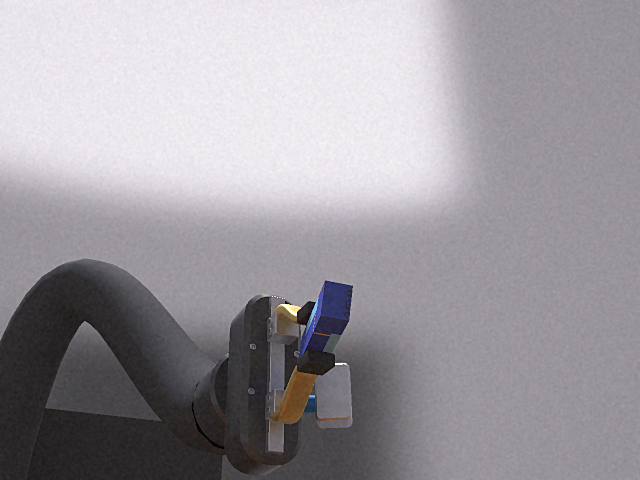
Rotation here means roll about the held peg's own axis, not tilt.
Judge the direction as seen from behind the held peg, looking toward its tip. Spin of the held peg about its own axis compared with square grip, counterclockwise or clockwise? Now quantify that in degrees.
7.7° counterclockwise
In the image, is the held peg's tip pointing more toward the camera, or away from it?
toward
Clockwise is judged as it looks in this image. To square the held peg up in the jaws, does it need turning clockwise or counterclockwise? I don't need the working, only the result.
counterclockwise
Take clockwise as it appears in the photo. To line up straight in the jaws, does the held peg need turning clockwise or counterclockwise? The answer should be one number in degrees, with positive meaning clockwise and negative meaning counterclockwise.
-7.7
